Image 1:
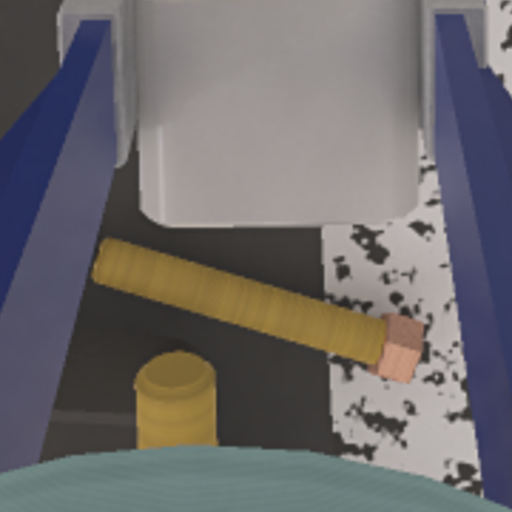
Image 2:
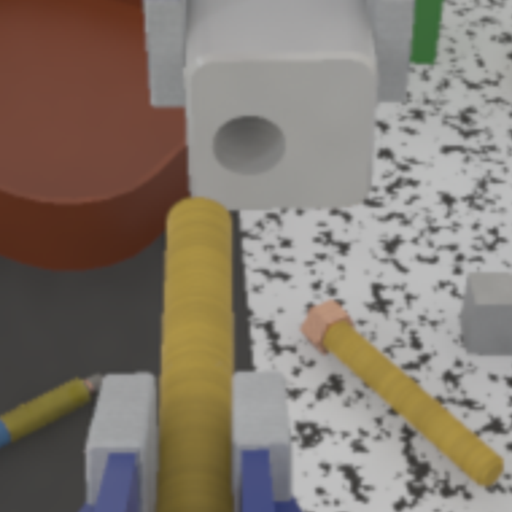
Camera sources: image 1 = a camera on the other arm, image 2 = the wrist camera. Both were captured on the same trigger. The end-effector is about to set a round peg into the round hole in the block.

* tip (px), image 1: (175, 369)
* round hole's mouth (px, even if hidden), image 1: (238, 158)
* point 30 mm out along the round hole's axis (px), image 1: (243, 376)
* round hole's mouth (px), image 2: (249, 145)
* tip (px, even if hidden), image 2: (199, 217)
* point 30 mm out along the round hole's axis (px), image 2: (252, 260)
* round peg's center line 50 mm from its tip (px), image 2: (195, 464)
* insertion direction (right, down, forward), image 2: [-0.03, -0.63, 0.77]
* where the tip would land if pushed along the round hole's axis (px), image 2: (200, 122)
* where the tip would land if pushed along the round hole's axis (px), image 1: (169, 178)
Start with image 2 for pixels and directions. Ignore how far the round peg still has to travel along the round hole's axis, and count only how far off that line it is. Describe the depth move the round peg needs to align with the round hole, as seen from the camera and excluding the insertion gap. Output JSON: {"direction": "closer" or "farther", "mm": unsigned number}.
{"direction": "farther", "mm": 5.1}
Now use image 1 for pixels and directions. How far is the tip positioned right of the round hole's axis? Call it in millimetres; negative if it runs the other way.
-8.6
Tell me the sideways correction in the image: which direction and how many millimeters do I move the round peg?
Right, 8.6 mm
